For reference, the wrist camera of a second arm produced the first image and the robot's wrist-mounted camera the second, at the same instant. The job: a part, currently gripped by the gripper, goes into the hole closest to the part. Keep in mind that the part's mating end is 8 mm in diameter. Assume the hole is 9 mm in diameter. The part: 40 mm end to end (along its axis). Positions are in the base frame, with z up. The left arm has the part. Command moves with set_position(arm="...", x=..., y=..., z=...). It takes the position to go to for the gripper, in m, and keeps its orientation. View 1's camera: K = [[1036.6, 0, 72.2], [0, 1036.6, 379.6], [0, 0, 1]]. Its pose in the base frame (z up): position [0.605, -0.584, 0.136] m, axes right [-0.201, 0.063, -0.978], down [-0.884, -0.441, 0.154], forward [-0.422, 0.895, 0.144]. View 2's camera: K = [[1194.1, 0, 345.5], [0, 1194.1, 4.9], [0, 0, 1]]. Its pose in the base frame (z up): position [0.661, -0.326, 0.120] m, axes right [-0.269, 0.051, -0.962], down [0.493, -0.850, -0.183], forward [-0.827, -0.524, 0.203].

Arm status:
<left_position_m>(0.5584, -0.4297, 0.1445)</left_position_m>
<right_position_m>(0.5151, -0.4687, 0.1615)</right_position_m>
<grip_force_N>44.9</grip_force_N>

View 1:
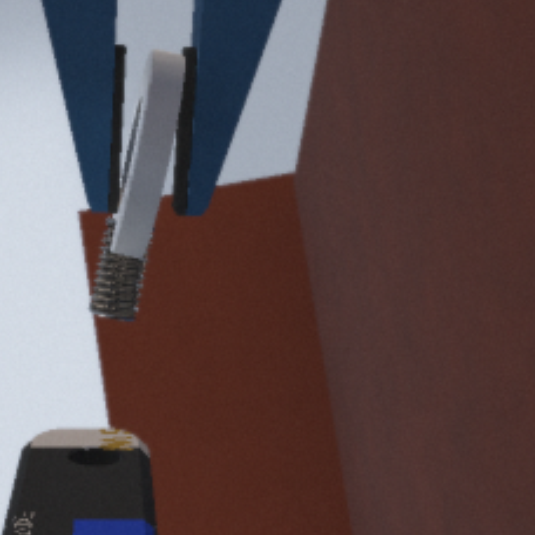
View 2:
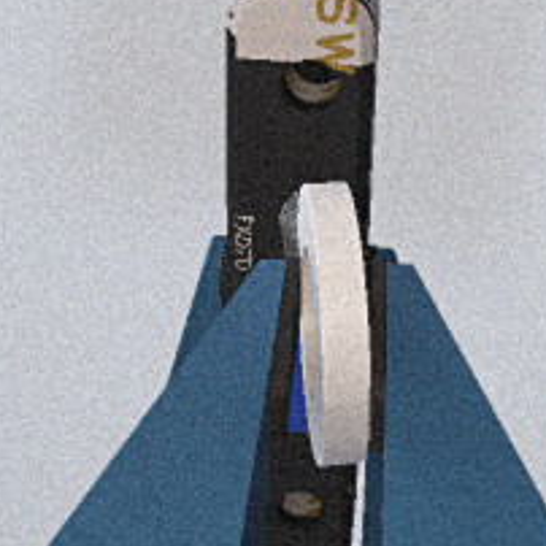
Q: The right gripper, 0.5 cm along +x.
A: set_position(arm="right", x=0.5201, y=-0.4687, z=0.1615)
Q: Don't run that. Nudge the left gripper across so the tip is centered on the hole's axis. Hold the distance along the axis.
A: set_position(arm="left", x=0.5579, y=-0.4236, z=0.1476)
